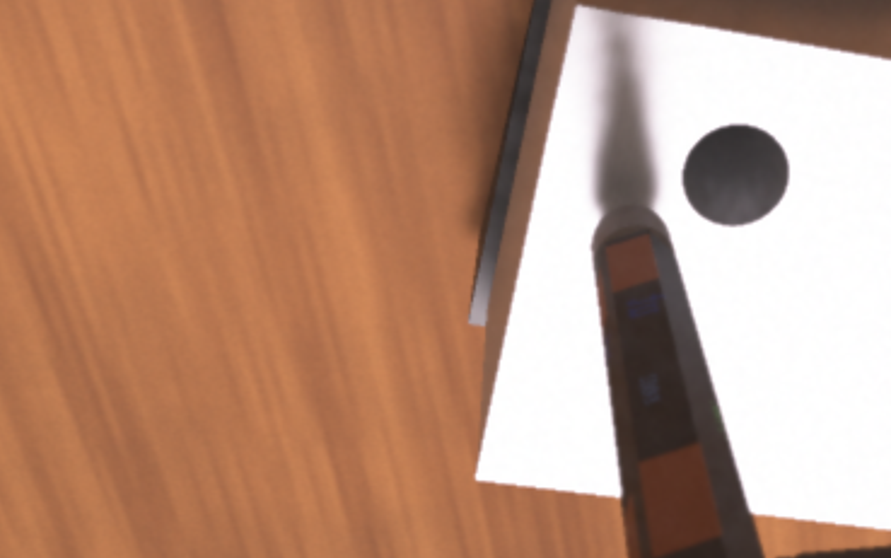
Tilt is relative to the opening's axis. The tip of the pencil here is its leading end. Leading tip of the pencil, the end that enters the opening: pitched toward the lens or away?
Away
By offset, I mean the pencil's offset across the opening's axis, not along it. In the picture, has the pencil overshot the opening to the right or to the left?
It has overshot to the left.
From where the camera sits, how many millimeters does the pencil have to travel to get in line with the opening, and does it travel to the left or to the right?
14 mm, to the right
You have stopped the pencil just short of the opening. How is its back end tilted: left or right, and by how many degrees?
Right, 2°
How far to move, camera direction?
2 mm toward the camera.
